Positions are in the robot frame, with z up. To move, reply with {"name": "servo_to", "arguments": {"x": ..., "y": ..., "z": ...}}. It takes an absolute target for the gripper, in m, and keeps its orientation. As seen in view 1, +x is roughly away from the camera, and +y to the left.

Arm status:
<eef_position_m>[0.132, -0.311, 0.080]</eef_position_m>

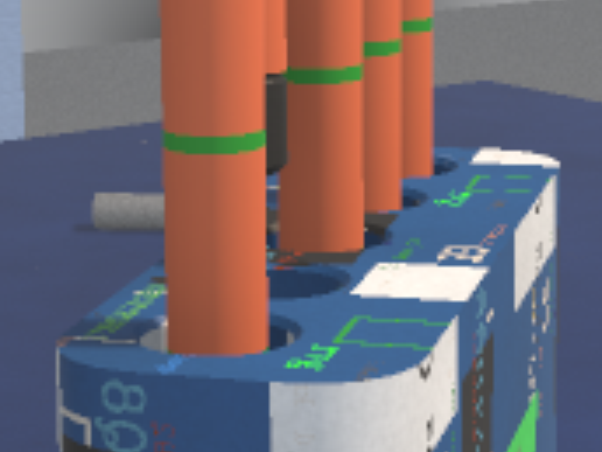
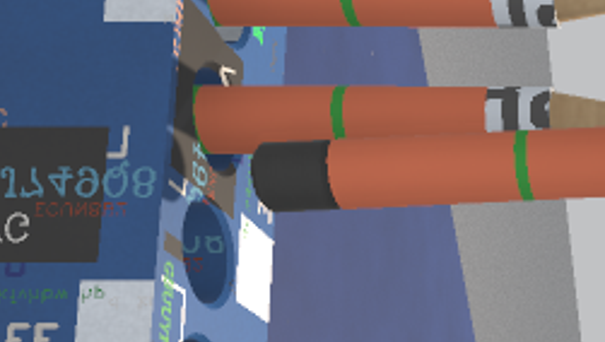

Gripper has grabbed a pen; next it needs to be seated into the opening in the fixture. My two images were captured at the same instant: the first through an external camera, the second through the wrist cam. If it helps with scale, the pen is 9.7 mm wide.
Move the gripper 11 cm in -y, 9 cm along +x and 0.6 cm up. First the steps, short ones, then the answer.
Now at [0.132, -0.311, 0.080]
Move by [0.090, -0.110, 0.006]
x: 0.132 + 0.090 = 0.222
y: -0.311 - 0.110 = -0.421
z: 0.080 + 0.006 = 0.086
So: {"name": "servo_to", "arguments": {"x": 0.222, "y": -0.421, "z": 0.086}}
